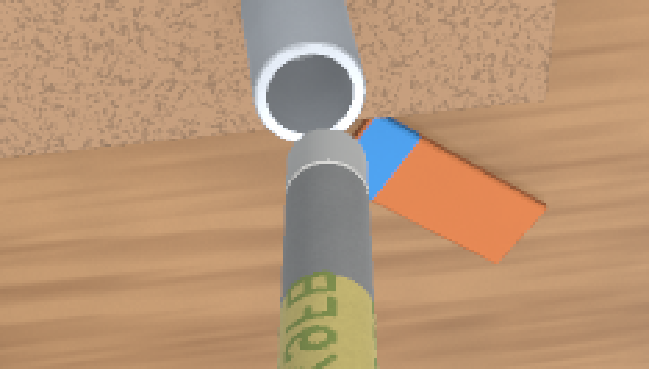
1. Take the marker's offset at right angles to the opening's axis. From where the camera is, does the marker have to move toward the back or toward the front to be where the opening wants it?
front
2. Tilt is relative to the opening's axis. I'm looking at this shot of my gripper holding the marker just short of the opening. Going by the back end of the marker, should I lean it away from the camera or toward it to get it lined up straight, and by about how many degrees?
Away from the camera, 7°
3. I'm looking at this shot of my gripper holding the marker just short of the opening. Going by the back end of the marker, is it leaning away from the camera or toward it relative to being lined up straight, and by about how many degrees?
Toward the camera, 7°
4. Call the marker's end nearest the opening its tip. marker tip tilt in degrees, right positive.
5
